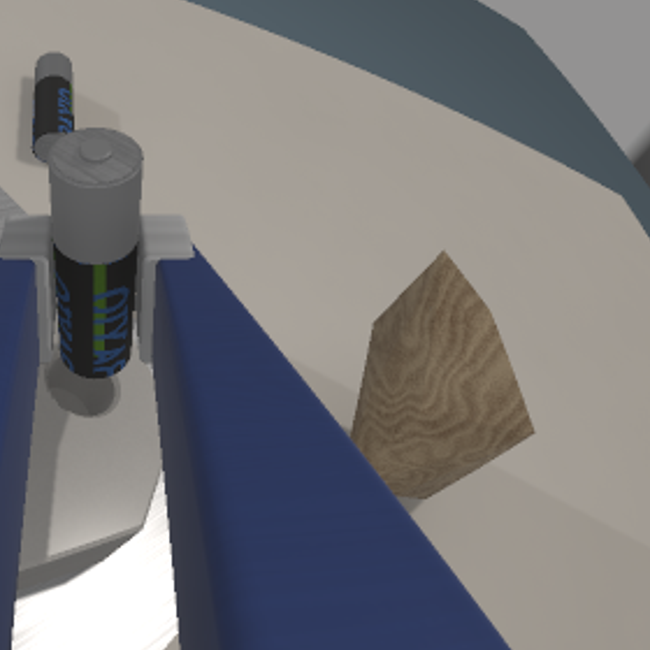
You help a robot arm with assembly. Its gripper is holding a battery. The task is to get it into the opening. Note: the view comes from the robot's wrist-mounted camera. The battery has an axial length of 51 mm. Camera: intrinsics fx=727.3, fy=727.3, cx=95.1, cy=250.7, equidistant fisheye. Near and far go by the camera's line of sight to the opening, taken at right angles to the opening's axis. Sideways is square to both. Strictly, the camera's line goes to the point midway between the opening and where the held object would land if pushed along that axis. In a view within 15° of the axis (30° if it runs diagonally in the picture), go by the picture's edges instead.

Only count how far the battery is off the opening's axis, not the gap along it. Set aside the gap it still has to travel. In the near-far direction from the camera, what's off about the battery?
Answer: It's too far from the camera.
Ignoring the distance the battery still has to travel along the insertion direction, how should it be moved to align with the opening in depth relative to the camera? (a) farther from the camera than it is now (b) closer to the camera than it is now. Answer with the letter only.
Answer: b
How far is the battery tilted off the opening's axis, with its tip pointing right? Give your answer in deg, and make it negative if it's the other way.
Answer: +19
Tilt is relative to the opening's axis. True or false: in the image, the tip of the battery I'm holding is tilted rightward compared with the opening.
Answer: True
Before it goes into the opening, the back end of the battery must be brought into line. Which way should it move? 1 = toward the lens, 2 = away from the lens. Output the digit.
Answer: 2
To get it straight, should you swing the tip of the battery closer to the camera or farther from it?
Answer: closer
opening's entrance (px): (83, 382)
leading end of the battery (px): (95, 350)
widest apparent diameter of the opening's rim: 72 px
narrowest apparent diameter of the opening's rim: 56 px
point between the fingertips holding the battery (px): (95, 264)
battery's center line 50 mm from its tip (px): (95, 154)
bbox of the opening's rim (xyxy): [48, 351, 116, 414]
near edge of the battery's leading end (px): (79, 376)
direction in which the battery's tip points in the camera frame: [0.00, 0.68, 0.73]
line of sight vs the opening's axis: 38 degrees
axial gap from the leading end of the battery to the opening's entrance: 0.007 m
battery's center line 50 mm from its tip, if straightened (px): (214, 171)
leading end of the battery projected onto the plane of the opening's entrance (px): (83, 368)
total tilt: 22 degrees
